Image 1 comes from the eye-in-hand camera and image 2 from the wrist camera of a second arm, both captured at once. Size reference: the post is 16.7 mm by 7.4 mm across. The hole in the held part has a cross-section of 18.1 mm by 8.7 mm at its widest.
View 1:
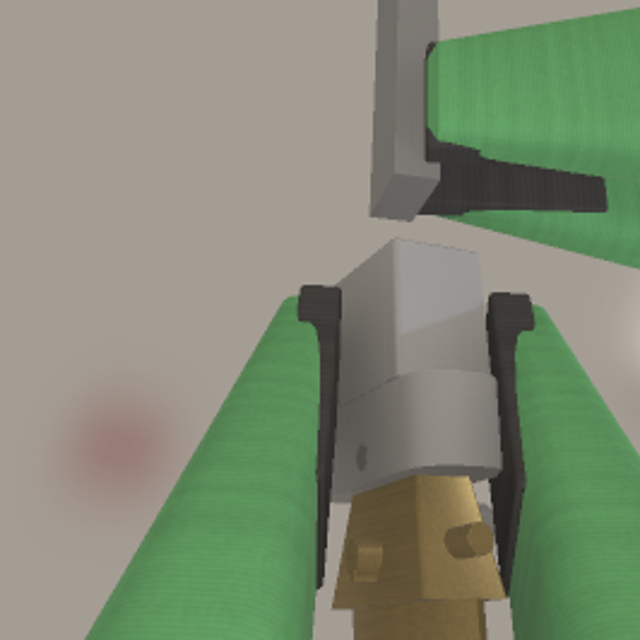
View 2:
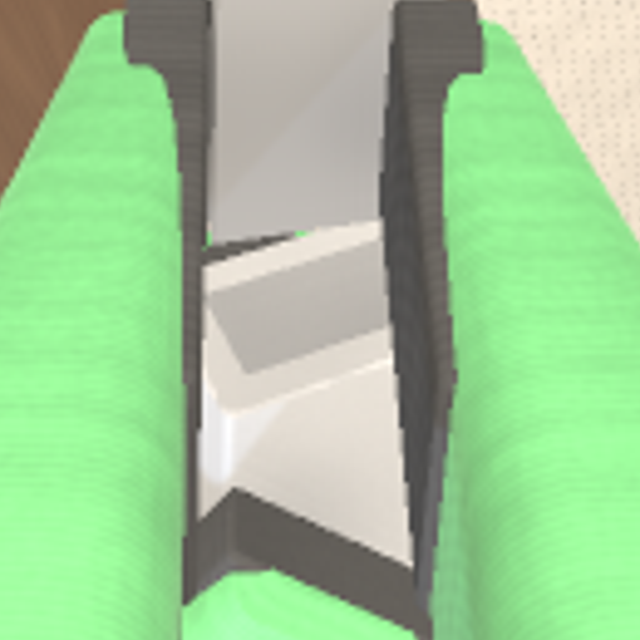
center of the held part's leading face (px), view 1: (400, 272)
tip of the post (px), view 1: (403, 199)
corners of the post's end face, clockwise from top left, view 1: (394, 173), (440, 179), (411, 222), (369, 216)
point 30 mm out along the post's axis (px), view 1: (400, 393)
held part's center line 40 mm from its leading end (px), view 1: (412, 573)
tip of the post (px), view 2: (309, 193)
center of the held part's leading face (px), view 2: (325, 300)
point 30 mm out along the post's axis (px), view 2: (295, 459)
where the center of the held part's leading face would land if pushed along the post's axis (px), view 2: (331, 191)
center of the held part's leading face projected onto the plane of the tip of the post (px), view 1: (401, 203)
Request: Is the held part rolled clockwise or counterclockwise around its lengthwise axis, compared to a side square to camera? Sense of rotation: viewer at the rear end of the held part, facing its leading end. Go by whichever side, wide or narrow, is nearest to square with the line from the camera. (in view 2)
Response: clockwise
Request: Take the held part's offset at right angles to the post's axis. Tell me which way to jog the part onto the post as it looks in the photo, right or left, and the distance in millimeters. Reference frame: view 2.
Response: Left, 1.7 millimeters
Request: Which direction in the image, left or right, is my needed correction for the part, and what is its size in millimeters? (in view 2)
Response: Left, 1.7 mm
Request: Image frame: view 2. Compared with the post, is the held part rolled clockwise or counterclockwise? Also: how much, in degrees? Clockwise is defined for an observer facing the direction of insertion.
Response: clockwise, 13 degrees
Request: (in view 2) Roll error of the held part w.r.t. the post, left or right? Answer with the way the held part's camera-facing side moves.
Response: right
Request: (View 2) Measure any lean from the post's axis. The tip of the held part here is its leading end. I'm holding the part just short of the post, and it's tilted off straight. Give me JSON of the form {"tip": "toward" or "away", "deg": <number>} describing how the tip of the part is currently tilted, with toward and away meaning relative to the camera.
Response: {"tip": "away", "deg": 3}
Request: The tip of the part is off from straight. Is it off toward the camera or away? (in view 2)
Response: away
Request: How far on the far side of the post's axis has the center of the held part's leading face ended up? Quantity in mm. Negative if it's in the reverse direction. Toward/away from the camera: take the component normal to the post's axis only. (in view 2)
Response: +0.4
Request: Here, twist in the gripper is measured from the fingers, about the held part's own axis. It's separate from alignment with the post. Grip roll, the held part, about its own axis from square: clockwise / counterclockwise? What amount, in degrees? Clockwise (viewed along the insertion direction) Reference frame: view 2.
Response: clockwise, 25 degrees
